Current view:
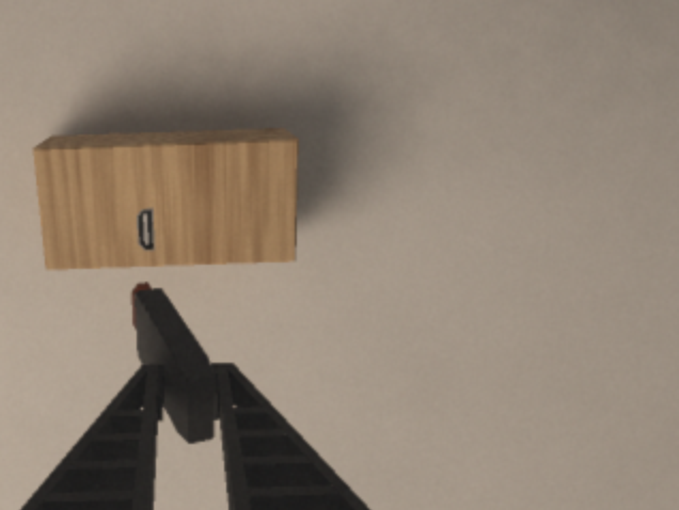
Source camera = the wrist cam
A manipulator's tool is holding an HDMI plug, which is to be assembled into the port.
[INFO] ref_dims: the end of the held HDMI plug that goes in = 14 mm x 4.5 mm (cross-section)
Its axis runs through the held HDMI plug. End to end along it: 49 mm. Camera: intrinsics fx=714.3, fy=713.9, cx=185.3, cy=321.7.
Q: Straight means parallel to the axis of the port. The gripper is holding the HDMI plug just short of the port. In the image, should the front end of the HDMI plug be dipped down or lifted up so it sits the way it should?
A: down

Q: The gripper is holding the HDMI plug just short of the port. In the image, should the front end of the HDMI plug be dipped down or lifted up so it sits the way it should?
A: down

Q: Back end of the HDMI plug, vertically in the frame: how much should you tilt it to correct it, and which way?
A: 8°, up

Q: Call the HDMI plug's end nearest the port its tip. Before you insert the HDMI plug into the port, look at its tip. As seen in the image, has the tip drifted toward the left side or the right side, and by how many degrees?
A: The left side, 18 degrees

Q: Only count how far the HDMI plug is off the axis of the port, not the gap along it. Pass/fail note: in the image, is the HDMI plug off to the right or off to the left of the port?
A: Off to the right

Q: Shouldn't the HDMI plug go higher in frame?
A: Yes

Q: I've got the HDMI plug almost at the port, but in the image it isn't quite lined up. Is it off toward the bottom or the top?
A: bottom

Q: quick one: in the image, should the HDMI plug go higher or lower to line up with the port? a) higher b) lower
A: a
